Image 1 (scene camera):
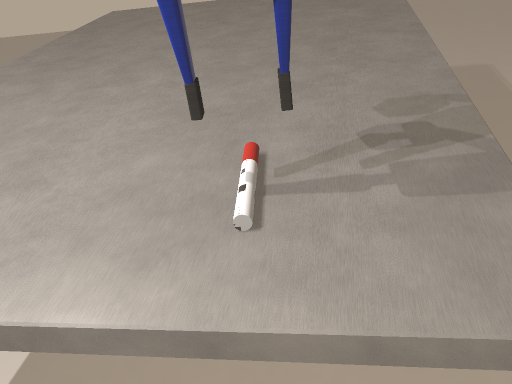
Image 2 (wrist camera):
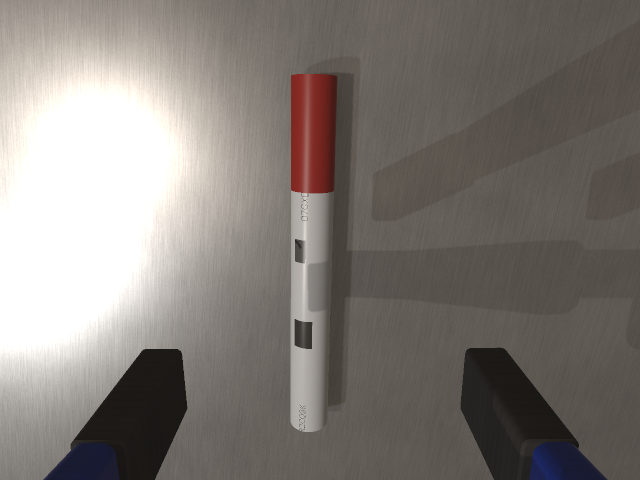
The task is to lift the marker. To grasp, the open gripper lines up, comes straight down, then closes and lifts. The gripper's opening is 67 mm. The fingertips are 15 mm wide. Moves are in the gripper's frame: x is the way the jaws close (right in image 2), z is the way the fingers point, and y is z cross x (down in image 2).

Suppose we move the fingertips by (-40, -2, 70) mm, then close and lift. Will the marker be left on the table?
Yes.
